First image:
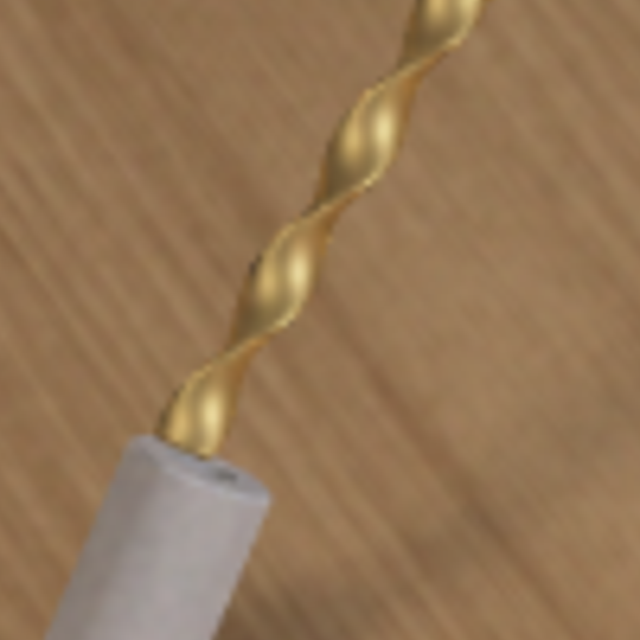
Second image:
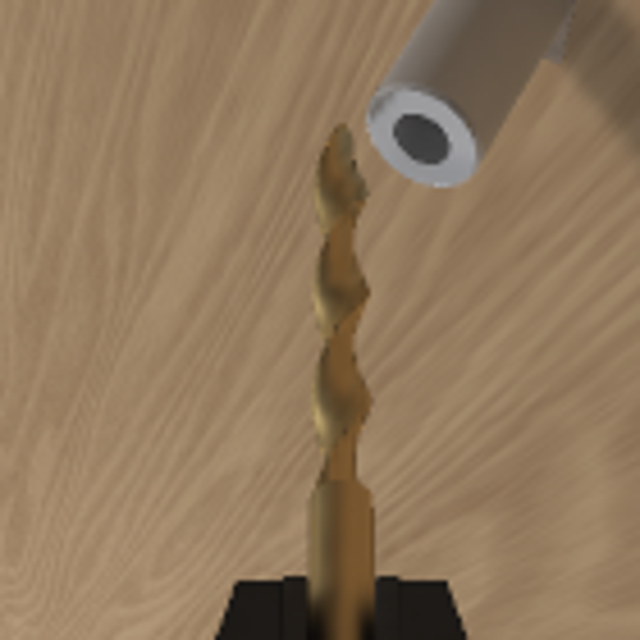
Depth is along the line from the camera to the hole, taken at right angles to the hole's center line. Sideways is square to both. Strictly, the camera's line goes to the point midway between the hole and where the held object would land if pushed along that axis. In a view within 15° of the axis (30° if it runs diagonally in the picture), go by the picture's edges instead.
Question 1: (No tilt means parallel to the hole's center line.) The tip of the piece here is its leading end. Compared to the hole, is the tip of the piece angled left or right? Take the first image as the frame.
Left.
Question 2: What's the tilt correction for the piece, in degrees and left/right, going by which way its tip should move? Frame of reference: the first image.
8° right
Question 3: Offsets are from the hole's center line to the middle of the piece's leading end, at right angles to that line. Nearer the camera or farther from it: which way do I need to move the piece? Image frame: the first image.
Farther from it.
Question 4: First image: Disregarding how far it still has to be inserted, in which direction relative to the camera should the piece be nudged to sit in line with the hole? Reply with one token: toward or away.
away
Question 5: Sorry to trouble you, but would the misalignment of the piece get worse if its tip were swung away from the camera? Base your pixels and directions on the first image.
No
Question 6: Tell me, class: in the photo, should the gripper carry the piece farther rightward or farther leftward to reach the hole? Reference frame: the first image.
It should carry it farther rightward.
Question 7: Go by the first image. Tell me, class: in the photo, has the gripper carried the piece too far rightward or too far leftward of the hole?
It has carried it too far leftward.
